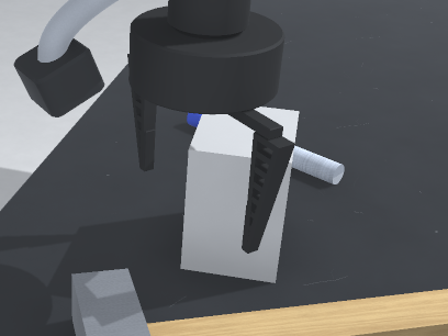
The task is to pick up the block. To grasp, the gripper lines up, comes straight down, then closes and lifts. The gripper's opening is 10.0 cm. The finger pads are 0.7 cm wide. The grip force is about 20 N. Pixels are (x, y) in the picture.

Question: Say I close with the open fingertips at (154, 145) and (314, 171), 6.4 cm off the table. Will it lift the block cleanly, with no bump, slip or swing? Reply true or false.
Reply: true
